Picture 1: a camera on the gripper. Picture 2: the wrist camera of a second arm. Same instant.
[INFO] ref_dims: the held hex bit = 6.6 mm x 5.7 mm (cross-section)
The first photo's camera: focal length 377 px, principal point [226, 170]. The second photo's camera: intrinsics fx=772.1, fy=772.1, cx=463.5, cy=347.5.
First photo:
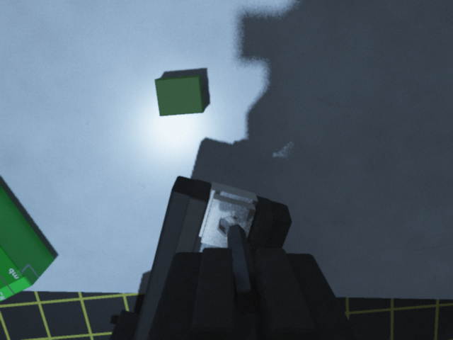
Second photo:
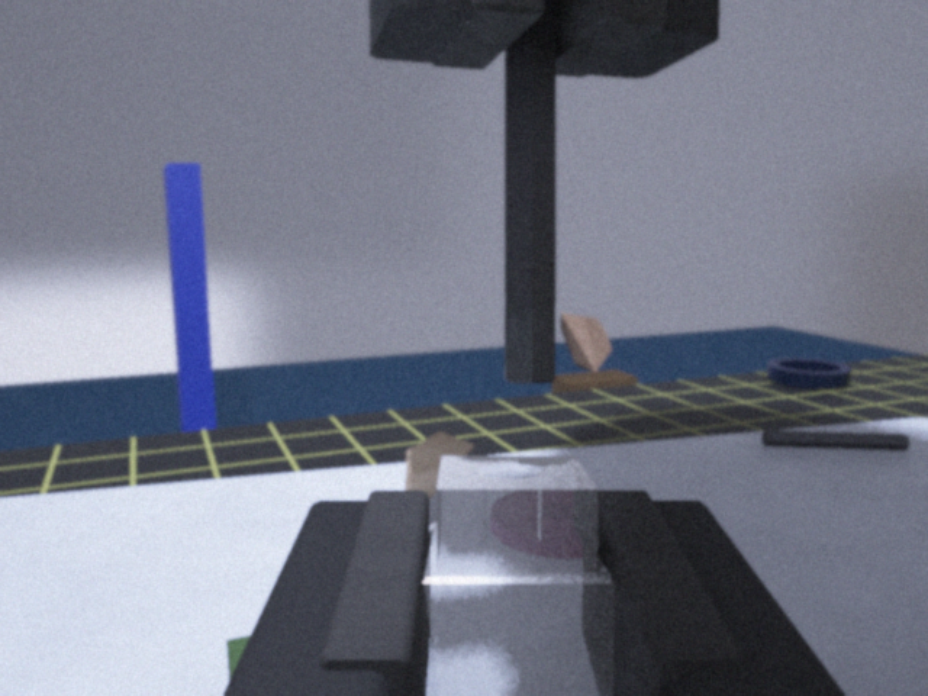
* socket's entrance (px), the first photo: [228, 226]
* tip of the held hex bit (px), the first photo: [235, 232]
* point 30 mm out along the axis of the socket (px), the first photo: [229, 257]
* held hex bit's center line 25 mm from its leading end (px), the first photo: [239, 258]
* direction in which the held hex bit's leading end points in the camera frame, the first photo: [-0.02, -0.14, 0.99]
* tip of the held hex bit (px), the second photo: [529, 382]
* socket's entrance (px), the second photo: [512, 471]
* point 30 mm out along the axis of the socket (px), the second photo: [513, 208]
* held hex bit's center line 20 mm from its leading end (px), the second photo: [529, 210]
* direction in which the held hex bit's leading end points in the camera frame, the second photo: [0.00, 1.00, 0.02]
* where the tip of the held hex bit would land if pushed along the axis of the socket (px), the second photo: [529, 467]
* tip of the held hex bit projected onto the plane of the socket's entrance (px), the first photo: [234, 223]

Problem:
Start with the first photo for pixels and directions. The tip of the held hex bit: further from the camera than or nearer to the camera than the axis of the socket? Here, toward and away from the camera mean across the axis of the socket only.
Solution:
nearer

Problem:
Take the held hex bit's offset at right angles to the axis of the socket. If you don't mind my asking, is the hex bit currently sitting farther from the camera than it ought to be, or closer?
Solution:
closer

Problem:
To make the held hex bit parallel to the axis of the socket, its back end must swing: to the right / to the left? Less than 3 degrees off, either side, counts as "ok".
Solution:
ok

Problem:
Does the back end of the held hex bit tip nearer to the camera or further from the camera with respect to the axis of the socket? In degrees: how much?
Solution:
2 degrees nearer

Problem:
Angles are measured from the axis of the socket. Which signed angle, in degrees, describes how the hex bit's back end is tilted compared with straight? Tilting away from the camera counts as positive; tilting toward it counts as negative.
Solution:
-2°

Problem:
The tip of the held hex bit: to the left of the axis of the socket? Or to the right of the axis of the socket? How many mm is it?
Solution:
2.6 mm right

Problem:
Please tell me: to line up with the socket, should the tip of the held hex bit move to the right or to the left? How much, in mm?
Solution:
2.6 mm left
